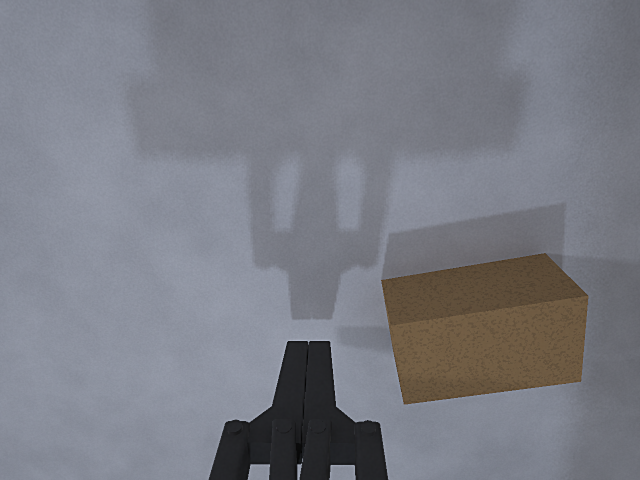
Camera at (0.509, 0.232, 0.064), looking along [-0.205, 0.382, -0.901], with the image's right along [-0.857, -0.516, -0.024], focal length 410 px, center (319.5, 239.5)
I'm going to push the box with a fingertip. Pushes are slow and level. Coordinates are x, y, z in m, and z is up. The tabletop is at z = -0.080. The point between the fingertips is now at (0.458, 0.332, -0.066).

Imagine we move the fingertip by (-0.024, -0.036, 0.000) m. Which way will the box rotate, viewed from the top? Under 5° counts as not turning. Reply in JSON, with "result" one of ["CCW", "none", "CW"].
{"result": "CW"}

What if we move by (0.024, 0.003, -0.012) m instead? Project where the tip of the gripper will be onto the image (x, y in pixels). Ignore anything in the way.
(258, 312)

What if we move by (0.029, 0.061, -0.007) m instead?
(188, 401)

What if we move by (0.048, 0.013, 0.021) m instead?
(167, 359)

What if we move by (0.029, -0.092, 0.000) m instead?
(381, 108)

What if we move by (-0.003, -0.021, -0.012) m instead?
(342, 298)

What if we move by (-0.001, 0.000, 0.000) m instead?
(310, 351)
